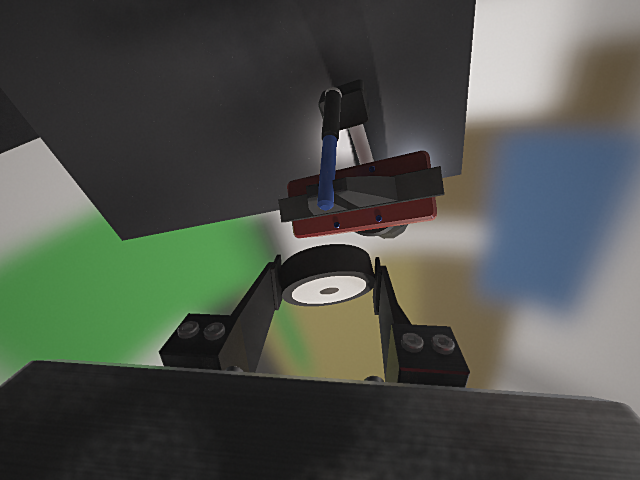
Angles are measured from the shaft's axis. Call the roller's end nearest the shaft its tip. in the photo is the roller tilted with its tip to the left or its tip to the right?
left

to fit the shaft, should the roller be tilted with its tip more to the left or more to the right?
right

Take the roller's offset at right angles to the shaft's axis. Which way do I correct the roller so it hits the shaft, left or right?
left

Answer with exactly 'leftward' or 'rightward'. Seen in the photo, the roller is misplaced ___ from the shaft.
rightward

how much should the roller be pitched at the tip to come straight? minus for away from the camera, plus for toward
+2°

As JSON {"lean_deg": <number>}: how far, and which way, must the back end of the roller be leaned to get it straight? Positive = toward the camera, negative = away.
{"lean_deg": -2}

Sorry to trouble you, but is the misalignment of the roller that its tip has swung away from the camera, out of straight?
Yes

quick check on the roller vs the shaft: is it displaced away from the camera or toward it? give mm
away from the camera, 1.5 mm
